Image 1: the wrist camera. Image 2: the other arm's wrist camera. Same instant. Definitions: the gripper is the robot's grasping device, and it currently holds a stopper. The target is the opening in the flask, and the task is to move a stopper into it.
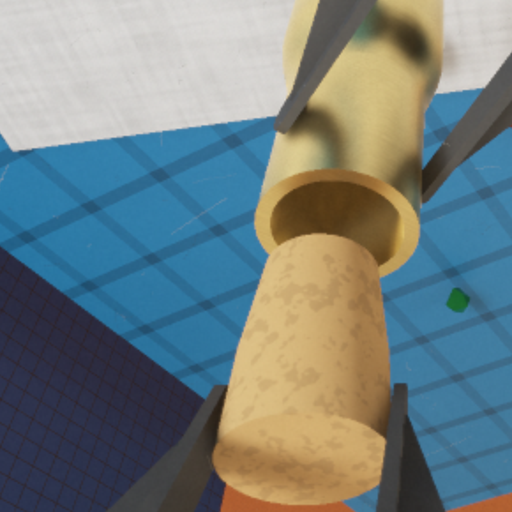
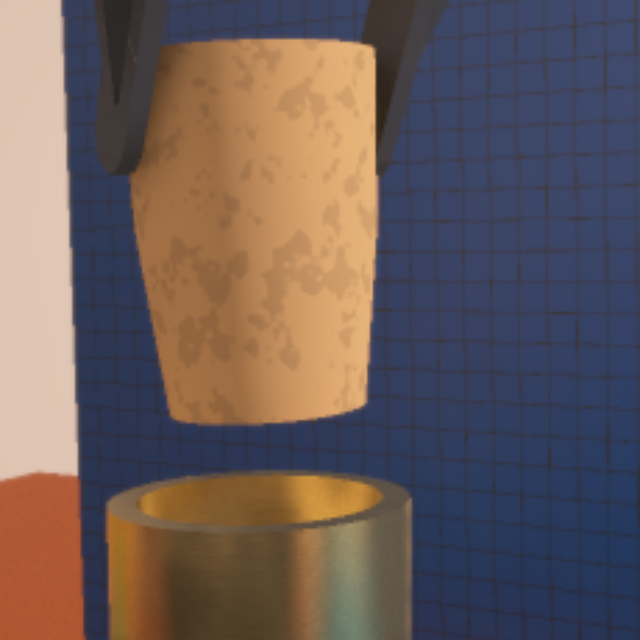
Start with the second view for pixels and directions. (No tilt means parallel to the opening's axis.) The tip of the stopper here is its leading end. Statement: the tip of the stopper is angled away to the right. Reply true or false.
true
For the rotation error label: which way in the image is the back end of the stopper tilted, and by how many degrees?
Left, 2.7°
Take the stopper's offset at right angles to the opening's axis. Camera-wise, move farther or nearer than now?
Nearer
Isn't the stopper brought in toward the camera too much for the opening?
No
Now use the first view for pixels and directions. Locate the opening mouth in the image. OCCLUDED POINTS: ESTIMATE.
[337, 229]
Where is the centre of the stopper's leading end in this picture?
[322, 272]
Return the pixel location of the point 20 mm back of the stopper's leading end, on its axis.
[314, 357]
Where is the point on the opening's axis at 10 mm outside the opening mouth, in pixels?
[332, 266]
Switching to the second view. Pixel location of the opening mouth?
[260, 498]
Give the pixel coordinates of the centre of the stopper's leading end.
[268, 407]
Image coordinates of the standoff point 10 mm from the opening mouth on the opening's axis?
[259, 410]
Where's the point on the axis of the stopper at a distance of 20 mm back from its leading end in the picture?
[258, 233]
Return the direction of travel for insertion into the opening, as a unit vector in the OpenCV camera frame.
[0.00, 1.00, 0.07]
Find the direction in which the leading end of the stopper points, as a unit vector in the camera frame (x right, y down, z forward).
[0.05, 0.99, 0.09]
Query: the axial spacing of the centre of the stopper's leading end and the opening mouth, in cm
1.0
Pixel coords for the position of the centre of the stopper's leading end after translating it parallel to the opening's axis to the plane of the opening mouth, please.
[269, 492]
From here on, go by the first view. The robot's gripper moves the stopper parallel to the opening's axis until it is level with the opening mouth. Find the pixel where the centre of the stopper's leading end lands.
[328, 236]
